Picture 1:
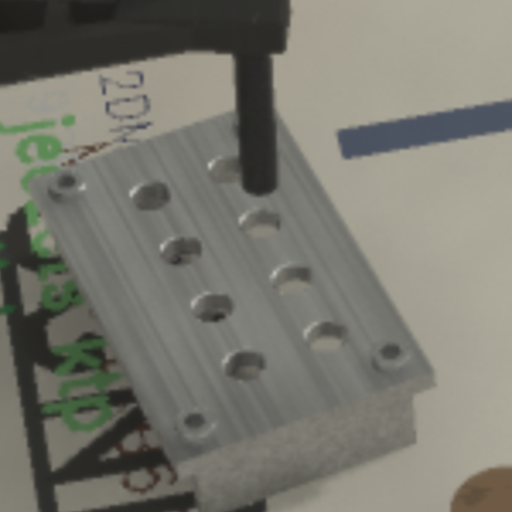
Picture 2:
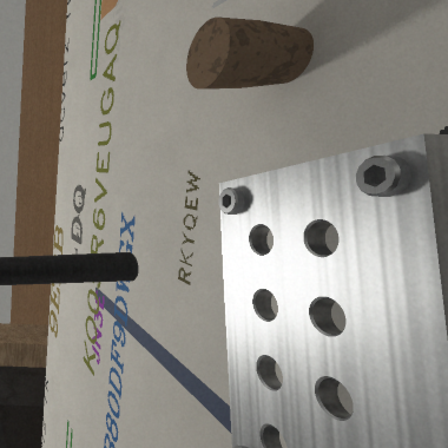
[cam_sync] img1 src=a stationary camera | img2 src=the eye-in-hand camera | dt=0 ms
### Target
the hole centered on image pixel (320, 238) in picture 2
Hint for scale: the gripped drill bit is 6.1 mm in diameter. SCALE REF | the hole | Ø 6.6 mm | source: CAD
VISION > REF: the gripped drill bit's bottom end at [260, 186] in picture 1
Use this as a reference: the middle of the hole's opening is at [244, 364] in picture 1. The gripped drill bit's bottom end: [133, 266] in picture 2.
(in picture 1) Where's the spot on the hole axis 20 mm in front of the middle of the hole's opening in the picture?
[233, 282]

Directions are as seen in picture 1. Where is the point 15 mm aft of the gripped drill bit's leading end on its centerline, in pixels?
[255, 113]

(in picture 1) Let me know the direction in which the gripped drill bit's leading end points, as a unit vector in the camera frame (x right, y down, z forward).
[0.04, 0.71, 0.71]

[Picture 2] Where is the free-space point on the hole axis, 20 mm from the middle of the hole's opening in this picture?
[215, 234]

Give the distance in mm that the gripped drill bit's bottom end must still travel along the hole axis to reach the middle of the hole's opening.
31.9 mm

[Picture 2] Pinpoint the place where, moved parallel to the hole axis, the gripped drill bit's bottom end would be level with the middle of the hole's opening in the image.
[285, 271]

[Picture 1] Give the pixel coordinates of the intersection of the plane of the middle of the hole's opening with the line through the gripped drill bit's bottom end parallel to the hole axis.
[276, 320]

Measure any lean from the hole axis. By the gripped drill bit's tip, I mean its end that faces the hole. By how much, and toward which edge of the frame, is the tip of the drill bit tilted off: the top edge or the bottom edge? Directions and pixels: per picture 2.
4° toward the top edge

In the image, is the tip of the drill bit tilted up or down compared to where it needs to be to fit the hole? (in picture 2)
up

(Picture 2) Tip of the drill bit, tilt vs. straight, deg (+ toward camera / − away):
4°

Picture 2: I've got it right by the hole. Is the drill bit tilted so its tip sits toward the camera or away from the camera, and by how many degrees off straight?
Tip toward the camera, 4°

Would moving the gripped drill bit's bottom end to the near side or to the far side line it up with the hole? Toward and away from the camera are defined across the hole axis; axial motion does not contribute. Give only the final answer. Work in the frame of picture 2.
Near side

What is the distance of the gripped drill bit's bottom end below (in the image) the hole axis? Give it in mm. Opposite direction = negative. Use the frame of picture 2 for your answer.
+6.9

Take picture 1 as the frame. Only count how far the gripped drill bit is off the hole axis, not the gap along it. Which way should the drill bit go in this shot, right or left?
It should go left.

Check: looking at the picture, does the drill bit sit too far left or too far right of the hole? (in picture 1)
Too far right
